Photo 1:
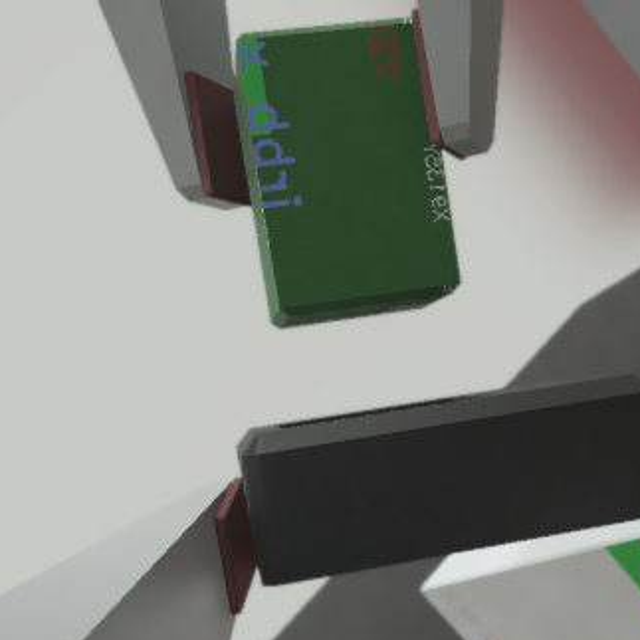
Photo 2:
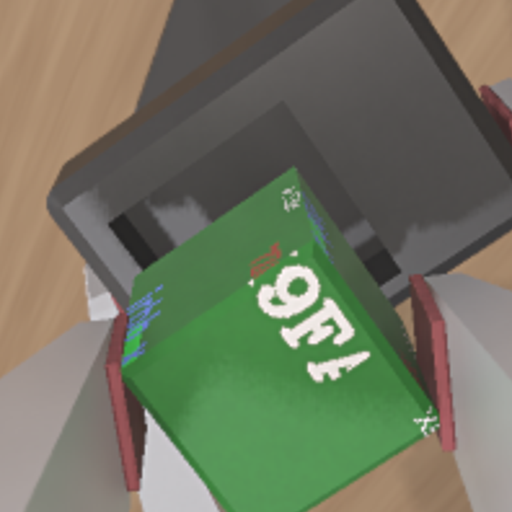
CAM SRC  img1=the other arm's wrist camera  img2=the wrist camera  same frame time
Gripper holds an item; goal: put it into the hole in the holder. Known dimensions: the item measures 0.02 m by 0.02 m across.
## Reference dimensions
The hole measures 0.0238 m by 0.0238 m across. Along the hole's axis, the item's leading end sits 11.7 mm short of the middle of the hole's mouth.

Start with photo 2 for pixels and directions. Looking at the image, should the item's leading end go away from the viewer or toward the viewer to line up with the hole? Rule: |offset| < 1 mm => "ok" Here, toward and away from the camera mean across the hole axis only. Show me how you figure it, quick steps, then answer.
Photo 2: leading end at (268, 295), hole at (255, 248)
Photo 1: leading end at (360, 312), hole at (376, 411)
Let g be the gap along the axis, d the offset away from photo 2's camera, and s the offset to the right in photo 2
s ≈ 0.8 mm
In photo 2 it looks 5.1 mm out along the axis: 0.27 g + 0.96 d - 0.01 s = 5.1
In photo 1 it looks 11.7 mm out along the axis: 1.0 g - 0.02 d - 0.01 s = 11.7
Solving: g = 11.7 mm, d = 2.0 mm
Answer: Toward
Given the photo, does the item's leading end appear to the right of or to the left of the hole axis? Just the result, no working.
Right
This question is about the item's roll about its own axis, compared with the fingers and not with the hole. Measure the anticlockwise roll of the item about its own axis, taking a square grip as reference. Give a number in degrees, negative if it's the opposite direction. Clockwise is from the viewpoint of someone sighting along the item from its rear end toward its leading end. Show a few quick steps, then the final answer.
Across its leading end, its midline runs from (197, 343) to (341, 247)
Square in the fingers, that would run from (182, 307) to (355, 284)
So it's rolled about 28° anticlockwise
Answer: +28
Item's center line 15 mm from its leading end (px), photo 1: (340, 182)
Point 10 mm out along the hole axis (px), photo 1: (363, 328)
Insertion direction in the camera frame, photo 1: [0.15, 0.98, 0.09]
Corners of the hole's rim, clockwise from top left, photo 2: (106, 223), (283, 100), (402, 272), (230, 386)
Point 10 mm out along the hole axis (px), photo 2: (258, 273)
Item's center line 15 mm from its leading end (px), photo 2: (275, 343)
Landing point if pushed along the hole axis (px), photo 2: (264, 264)
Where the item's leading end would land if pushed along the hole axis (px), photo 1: (376, 411)
